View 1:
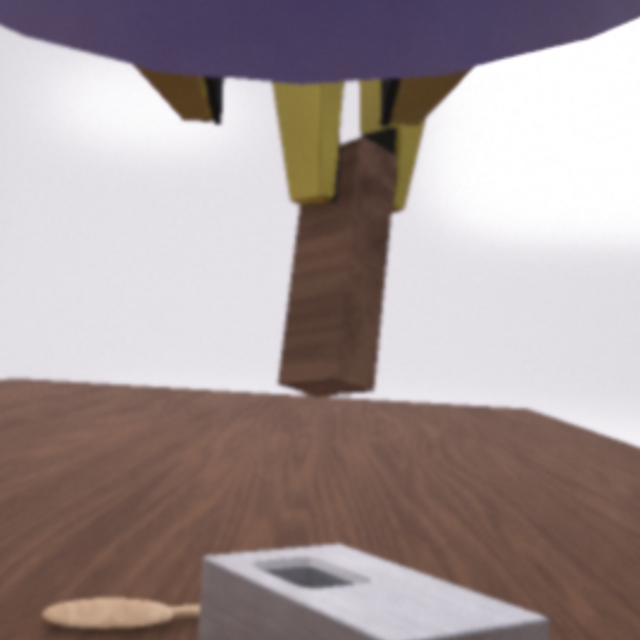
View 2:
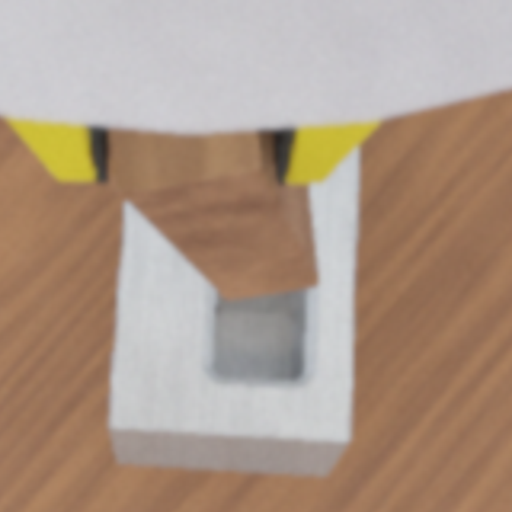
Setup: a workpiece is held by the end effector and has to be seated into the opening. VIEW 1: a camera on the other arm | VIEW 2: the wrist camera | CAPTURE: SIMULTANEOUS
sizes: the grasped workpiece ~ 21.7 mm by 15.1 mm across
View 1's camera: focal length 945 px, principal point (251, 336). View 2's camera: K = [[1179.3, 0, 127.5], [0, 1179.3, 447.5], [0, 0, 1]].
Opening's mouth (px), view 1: (309, 571)
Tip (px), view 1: (325, 388)
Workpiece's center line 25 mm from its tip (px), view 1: (335, 296)
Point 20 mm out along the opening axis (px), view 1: (313, 493)
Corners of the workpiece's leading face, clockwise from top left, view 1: (275, 384), (335, 378), (376, 392), (315, 397)
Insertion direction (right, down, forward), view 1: [-0.05, 1.00, 0.00]
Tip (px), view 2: (264, 225)
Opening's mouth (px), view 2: (261, 315)
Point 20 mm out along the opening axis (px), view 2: (269, 279)
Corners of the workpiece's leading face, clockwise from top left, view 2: (209, 164), (305, 148), (321, 287), (223, 301)
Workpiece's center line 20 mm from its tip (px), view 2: (244, 192)
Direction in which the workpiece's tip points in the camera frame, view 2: [0.25, 0.05, 0.97]
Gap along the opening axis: 47 mm
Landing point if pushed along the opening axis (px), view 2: (246, 320)
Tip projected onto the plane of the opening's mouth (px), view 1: (315, 569)
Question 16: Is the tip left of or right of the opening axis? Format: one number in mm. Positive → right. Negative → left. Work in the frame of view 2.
-3
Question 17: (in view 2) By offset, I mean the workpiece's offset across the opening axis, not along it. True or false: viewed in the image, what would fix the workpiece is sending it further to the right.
True
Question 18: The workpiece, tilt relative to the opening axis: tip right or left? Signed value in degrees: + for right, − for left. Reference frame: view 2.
10
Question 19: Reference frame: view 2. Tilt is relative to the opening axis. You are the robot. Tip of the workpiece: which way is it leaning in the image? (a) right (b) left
a
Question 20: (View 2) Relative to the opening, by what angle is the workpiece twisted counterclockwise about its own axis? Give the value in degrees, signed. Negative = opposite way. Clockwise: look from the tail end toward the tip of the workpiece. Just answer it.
8
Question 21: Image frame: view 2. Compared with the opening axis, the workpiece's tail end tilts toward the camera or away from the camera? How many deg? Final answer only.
12° toward
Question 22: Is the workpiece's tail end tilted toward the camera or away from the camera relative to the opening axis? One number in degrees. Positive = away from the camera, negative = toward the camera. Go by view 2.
-12
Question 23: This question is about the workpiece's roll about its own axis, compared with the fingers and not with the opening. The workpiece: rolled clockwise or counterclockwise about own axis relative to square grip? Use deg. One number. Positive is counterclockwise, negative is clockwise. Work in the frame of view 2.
7
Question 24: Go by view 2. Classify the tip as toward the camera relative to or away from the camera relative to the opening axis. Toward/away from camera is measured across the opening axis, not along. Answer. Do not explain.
Toward
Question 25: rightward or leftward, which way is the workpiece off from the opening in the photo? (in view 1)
rightward
